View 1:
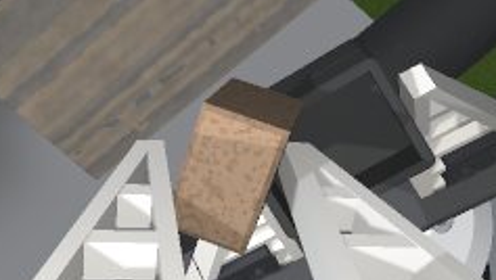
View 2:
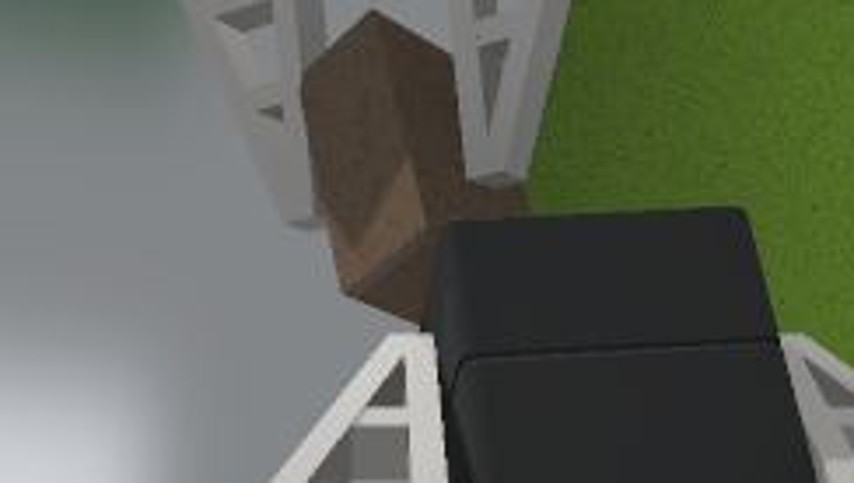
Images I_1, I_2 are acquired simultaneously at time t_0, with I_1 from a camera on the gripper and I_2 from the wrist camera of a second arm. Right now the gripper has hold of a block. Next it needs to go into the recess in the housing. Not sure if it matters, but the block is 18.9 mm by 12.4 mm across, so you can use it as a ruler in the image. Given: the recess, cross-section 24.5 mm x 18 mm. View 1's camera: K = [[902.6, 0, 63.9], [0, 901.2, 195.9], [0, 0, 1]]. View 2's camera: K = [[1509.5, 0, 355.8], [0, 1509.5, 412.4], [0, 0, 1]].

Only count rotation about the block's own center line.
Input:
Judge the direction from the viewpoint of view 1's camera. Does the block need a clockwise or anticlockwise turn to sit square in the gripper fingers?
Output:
anticlockwise
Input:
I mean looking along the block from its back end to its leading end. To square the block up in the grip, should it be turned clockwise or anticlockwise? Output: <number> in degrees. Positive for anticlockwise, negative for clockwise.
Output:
16
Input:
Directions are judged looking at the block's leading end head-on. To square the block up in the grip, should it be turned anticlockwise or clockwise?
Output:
clockwise
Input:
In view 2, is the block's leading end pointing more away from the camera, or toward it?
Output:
toward
